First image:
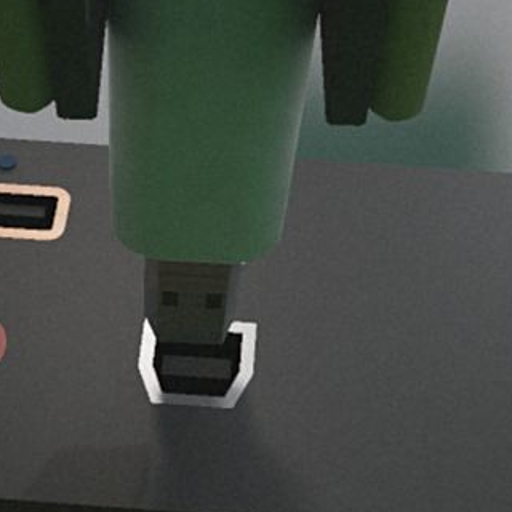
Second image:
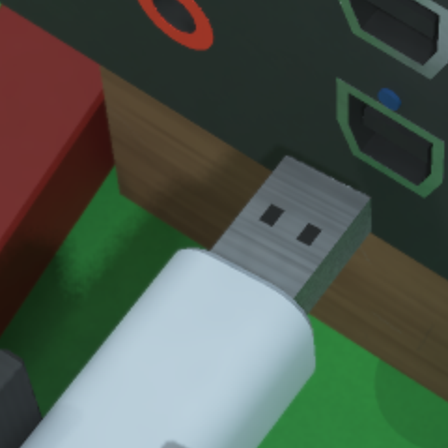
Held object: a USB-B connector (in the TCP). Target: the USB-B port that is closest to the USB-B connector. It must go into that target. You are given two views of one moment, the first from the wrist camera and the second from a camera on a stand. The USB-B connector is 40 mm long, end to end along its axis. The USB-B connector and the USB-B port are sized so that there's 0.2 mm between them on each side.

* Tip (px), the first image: (189, 312)
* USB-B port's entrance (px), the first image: (196, 361)
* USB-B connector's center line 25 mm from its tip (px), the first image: (207, 67)
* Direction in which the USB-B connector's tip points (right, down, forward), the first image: [-0.08, 0.54, 0.84]
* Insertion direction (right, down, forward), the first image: [-0.02, 0.51, 0.86]
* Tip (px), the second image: (331, 201)
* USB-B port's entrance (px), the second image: (389, 143)
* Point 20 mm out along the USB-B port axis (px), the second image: (243, 319)
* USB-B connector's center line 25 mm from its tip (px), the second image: (154, 429)
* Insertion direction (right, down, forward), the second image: [0.59, -0.74, 0.33]
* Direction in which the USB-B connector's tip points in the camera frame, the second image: [0.55, -0.74, 0.39]
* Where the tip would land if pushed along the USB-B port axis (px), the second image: (383, 139)
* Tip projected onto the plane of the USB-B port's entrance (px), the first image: (189, 360)
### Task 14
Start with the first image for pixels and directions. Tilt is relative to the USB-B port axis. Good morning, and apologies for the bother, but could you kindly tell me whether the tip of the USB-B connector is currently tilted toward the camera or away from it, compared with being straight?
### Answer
Toward
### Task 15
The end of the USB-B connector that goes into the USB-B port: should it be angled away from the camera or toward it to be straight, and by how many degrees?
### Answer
Away from the camera, 2°
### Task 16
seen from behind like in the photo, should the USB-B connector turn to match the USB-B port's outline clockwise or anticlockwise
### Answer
clockwise
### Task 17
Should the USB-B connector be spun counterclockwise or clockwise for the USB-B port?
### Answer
Clockwise
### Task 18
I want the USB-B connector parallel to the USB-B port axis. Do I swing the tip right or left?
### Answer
Right
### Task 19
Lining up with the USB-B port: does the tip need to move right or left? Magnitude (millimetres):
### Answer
Right, 1 mm
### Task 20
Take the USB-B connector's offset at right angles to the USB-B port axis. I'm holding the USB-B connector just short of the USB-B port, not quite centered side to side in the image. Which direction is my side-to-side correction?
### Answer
Rightward.
